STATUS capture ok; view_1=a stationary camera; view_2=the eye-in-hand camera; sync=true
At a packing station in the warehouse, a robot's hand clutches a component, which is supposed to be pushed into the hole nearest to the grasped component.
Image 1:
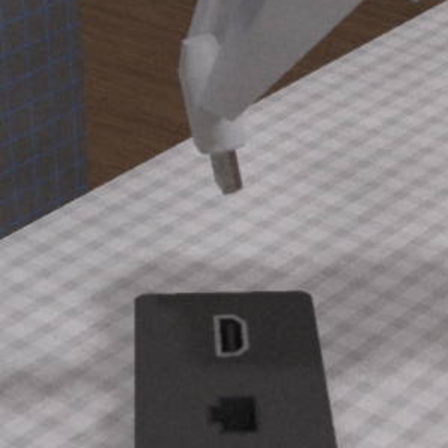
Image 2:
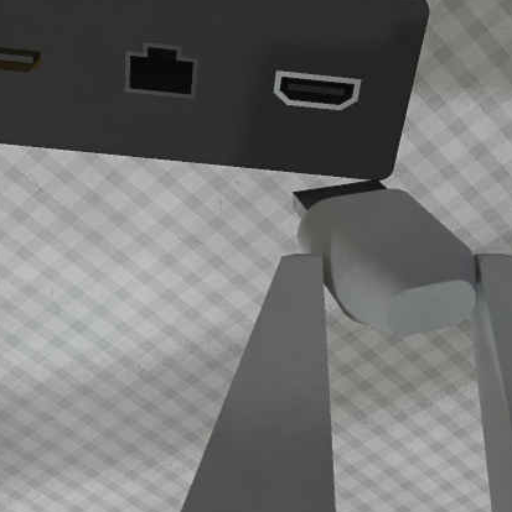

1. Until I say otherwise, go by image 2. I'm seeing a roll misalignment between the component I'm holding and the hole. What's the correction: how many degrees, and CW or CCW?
6.5° CW

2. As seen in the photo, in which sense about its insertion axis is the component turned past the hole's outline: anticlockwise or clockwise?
anticlockwise

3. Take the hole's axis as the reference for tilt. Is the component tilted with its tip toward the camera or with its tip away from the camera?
It's tilted 7.5° with its tip away from the camera.

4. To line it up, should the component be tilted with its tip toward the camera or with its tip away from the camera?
Tilt it 7.5° with its tip toward the camera.

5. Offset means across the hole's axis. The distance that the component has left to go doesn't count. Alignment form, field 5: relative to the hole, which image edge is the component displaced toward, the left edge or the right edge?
Right edge

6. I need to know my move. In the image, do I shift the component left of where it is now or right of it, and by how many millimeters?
Left of it, 1.0 mm

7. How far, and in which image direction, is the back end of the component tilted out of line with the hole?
17.9° to the right
